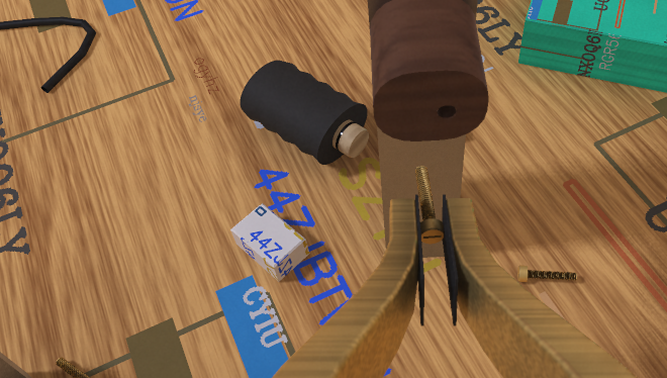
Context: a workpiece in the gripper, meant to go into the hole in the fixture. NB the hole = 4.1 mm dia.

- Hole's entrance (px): (446, 112)
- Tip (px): (421, 169)
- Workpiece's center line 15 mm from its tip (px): (429, 219)
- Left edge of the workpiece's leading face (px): (414, 170)
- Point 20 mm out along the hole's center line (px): (456, 187)
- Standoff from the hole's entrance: 2 mm
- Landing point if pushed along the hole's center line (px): (420, 161)
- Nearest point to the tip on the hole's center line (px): (447, 120)

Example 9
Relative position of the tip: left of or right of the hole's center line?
Left

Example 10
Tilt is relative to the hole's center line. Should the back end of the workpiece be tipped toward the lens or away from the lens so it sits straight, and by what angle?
Away from the lens, 5°

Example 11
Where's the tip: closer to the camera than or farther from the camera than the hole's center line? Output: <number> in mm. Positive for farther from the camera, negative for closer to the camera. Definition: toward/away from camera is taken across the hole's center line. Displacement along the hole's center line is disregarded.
17

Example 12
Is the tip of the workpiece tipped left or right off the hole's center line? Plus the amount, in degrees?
Left, 3 deg

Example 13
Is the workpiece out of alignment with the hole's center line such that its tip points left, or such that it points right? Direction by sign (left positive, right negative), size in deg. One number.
3
